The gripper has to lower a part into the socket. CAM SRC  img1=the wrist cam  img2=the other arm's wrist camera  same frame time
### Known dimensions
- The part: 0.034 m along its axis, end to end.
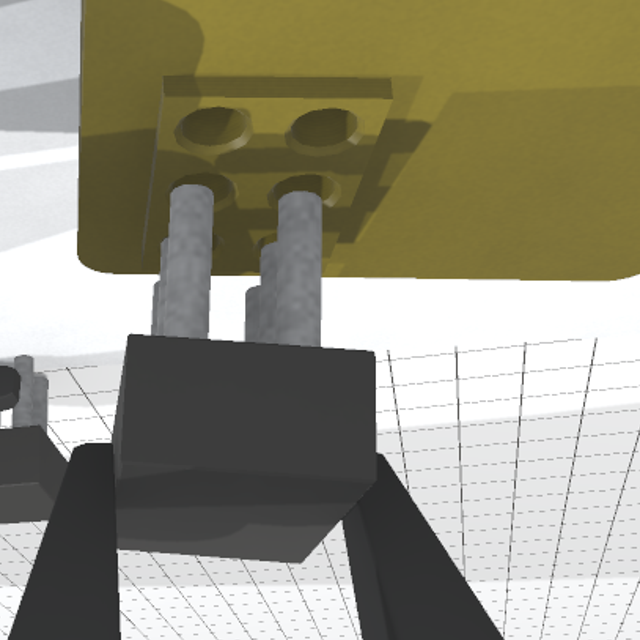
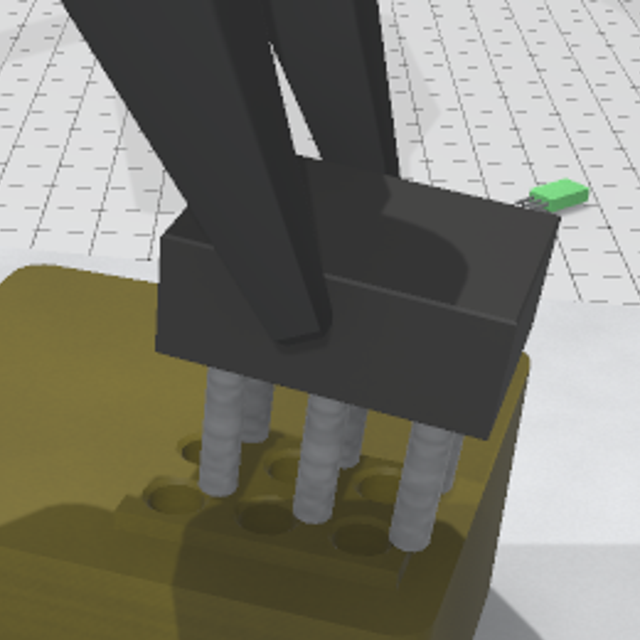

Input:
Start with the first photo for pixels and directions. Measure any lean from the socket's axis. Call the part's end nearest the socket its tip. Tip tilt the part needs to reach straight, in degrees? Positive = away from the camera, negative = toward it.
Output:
+3.8°

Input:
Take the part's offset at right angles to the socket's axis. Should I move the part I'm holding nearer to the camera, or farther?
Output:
I should move it nearer.

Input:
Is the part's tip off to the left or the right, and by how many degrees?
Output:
The right, 3.8°

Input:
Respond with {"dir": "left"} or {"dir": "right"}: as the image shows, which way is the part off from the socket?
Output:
{"dir": "left"}

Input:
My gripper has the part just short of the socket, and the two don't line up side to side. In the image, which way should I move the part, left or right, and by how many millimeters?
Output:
Right, 2.9 mm

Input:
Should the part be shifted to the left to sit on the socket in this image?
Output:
No
